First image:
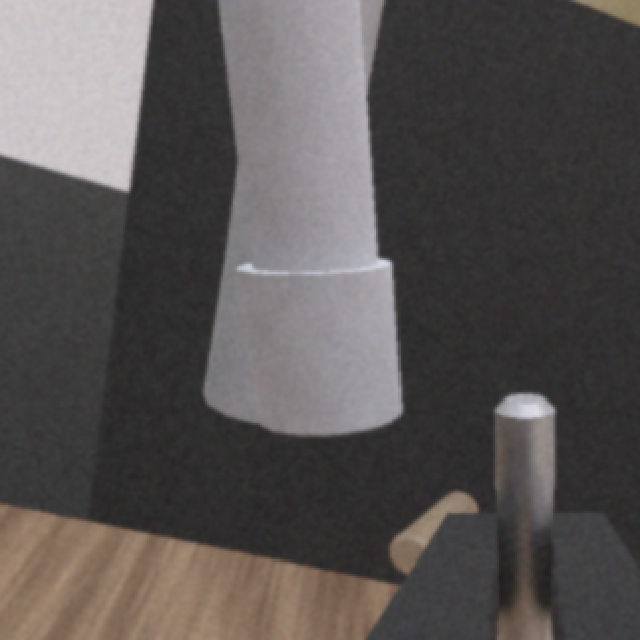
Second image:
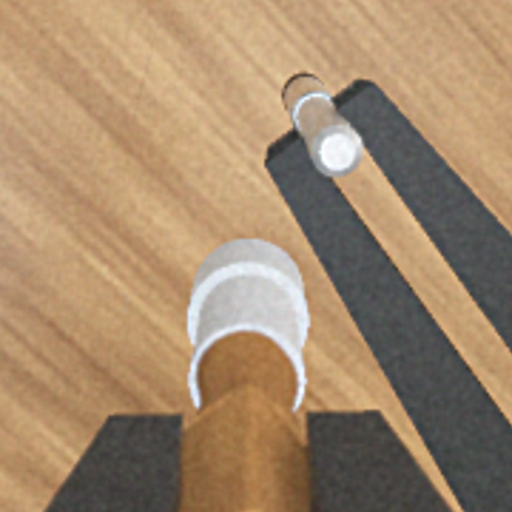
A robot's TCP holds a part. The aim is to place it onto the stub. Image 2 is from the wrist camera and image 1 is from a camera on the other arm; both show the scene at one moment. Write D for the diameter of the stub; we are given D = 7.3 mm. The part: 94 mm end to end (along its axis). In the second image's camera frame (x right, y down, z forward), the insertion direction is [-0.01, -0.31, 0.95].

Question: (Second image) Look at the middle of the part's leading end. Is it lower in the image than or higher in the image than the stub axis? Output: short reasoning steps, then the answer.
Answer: Leading end at (248, 292), stub at (337, 152)
Gap along the axis ≈ 0.2 mm
Pushed straight on, it lands at (248, 292)
Its miss has a component of 139.6 px down in the image
Scale that way ≈ 6.96 px/mm
Offset = 139.6 / 6.96 = 20.1 mm
=> lower
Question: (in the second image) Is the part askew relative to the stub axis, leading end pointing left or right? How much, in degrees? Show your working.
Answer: Leading end at (248, 292)
50 mm back along its center line: (247, 403)
If it were straight, that would be at (250, 400)
The difference has a component of 3.7 px left
At about 9.33 px/mm, that's 3.7 / 9.33 = 0.4 mm
Its back end leans asin(0.4 / 50) = 0° that way
=> 0 degrees
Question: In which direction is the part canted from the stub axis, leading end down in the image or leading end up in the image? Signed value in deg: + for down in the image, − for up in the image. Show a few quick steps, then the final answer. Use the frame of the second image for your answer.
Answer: Leading end at (248, 292)
50 mm back along its center line: (247, 403)
If it were straight, that would be at (250, 400)
The difference has a component of 3.0 px down in the image
At about 8.87 px/mm, that's 3.0 / 8.87 = 0.3 mm
Its back end leans asin(0.3 / 50) = 0° that way
=> 0
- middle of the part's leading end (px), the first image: (330, 416)
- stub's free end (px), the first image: (525, 399)
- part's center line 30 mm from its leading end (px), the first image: (302, 126)
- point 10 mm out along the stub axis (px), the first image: (525, 316)
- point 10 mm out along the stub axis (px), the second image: (343, 161)
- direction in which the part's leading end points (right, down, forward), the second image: [0.00, -0.32, 0.95]
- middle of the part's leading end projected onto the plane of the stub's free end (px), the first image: (330, 418)
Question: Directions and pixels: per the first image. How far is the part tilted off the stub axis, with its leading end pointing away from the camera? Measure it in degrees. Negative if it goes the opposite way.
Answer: 0
